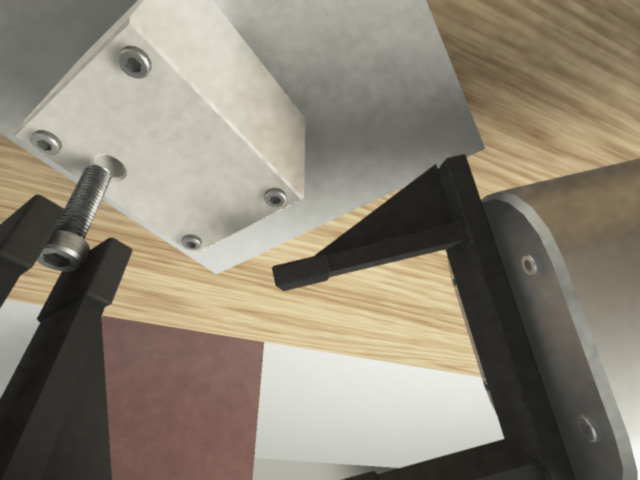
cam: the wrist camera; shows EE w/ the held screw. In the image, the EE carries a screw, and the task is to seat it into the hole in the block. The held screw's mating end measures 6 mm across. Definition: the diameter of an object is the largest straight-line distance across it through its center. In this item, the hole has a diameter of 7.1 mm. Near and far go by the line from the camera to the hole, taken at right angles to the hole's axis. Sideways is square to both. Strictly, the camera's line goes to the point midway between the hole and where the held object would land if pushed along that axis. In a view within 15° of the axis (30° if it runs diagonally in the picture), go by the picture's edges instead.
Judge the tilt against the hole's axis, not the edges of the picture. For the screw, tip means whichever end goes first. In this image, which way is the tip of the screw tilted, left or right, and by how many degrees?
Left, 2.7 degrees
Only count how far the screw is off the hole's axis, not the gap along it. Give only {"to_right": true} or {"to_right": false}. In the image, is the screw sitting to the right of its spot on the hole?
{"to_right": false}
